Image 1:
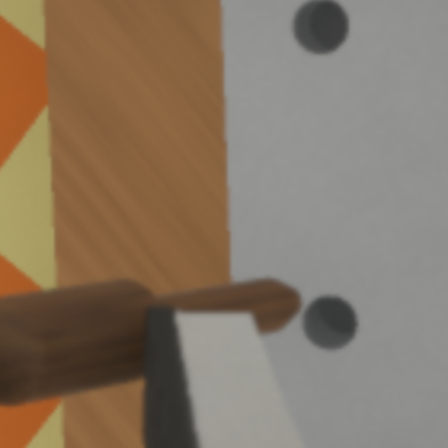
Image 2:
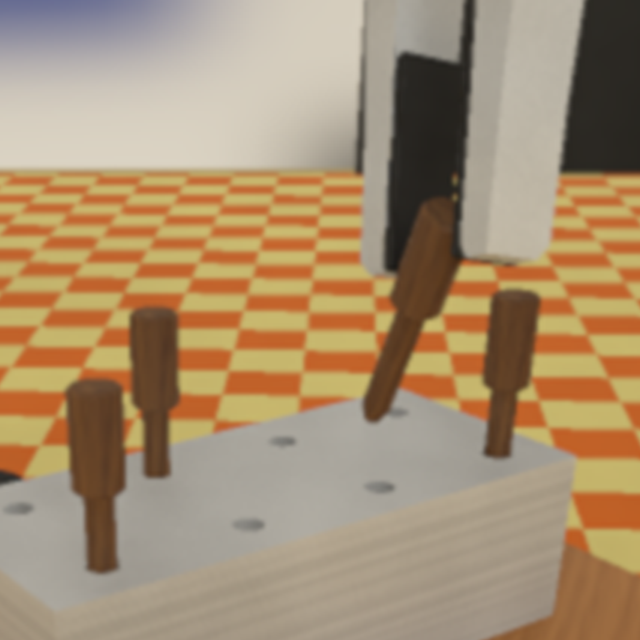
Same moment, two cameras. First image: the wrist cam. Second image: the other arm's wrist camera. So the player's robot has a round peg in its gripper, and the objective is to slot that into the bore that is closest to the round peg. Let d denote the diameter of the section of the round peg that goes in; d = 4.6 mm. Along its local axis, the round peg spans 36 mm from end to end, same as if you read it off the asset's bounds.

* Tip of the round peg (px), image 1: (288,301)
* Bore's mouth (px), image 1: (329,322)
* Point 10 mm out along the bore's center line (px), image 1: (310,341)
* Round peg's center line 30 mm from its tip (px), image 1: (53,343)
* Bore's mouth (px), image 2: (379,487)
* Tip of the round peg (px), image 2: (371,417)
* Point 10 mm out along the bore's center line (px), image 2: (383,427)
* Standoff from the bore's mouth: 12.8 mm
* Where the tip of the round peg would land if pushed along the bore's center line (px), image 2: (366,494)
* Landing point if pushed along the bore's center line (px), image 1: (314,280)
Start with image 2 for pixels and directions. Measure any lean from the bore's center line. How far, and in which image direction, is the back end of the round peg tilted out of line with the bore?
14° to the right
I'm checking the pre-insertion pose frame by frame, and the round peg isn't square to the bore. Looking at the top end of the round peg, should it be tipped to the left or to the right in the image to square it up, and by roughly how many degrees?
To the left, about 14°
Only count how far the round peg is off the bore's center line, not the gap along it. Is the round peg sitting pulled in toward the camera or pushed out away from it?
Pulled in toward the camera, 3.5 mm.
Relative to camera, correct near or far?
Far
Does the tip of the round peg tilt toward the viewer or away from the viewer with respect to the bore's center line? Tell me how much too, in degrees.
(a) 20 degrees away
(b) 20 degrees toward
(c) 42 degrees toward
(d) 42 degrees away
a
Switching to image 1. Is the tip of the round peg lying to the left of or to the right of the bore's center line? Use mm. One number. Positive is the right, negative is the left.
-1.4
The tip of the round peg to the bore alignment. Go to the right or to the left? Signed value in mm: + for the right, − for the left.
1.4
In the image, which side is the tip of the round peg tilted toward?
Right
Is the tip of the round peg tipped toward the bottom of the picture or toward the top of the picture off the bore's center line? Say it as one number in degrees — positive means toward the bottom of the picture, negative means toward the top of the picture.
1
